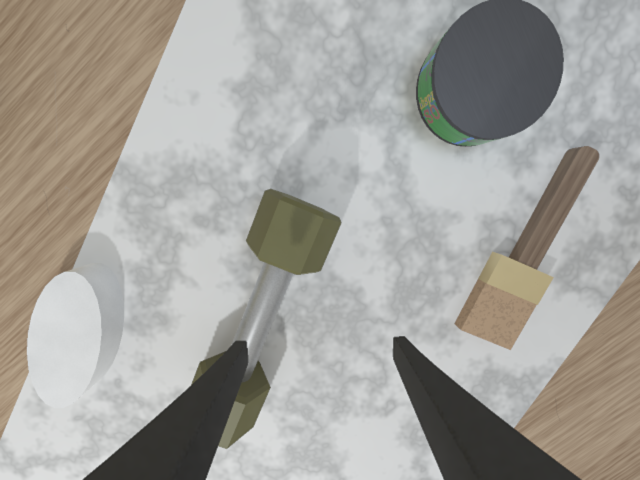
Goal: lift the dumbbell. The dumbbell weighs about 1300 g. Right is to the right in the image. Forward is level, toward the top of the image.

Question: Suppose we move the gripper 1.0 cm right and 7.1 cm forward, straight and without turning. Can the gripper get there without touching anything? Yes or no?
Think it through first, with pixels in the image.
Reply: Path of the gripper's tip: (320, 349) to (341, 211)
Height above the table: 10.0 cm to 10.0 cm
Nothing is in the way.
Answer: Yes

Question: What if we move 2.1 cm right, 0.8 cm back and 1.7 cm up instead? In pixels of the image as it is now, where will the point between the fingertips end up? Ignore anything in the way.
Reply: (367, 384)

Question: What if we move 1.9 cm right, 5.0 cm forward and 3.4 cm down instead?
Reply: (350, 242)

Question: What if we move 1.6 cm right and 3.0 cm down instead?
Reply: (346, 323)

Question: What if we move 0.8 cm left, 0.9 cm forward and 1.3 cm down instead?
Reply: (306, 322)

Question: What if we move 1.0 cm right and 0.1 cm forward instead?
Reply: (340, 348)

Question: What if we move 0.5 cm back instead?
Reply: (320, 357)

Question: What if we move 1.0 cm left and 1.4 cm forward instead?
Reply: (300, 322)

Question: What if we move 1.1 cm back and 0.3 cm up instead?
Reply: (320, 371)
